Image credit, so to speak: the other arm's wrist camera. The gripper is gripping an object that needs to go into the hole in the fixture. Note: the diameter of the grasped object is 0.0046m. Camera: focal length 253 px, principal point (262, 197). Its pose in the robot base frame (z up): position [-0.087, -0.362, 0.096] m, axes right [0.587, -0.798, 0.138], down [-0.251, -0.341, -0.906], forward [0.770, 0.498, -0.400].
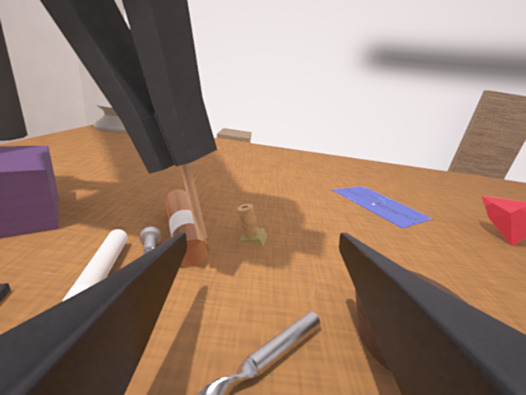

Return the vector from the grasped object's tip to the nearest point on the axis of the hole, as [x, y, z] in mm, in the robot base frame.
[42.6, 8.5, 4.0]
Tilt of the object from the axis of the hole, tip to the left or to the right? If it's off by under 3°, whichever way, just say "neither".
left
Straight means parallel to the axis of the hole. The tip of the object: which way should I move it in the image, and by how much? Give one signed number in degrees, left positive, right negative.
-5°
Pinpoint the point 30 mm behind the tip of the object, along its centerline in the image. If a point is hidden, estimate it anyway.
(189, 183)
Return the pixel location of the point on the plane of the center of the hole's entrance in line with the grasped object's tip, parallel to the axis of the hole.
(204, 242)
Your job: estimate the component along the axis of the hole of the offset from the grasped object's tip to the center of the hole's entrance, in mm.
2.9 mm
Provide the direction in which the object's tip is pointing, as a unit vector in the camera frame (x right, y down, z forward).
[0.12, 0.92, 0.37]
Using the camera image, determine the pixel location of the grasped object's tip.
(202, 237)
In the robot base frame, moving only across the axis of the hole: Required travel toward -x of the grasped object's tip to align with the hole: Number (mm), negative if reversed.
-42.6
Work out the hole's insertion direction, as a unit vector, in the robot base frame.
[0.15, -0.31, -0.94]
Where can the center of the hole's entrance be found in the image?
(244, 206)
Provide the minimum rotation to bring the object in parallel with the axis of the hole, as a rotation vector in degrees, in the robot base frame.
[-5, -2, 0]
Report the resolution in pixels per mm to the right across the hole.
1.5
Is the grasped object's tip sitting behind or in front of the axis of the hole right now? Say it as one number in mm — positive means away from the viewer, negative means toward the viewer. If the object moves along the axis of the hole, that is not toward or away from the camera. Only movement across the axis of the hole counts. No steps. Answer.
-33.2
